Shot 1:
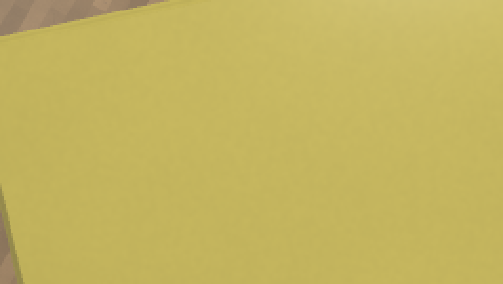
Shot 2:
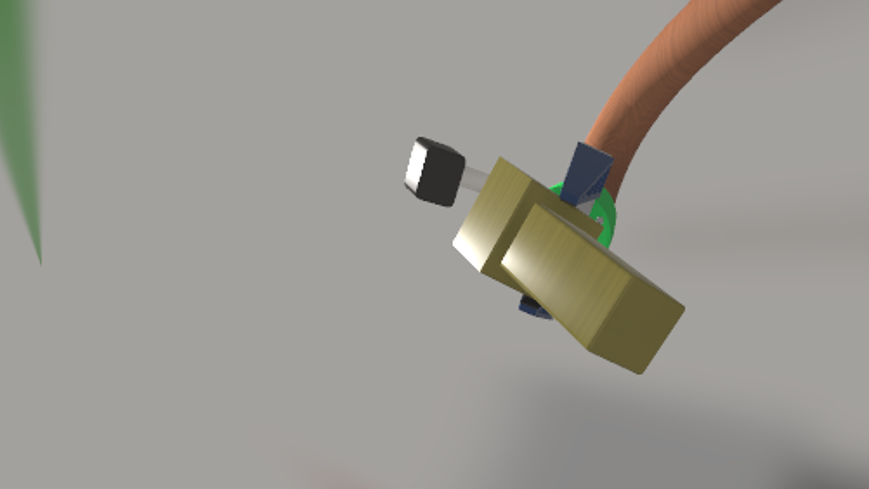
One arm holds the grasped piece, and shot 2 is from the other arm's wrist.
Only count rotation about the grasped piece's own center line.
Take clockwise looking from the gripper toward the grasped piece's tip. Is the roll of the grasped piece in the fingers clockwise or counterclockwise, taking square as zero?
counterclockwise
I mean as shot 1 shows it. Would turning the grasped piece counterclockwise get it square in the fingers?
no
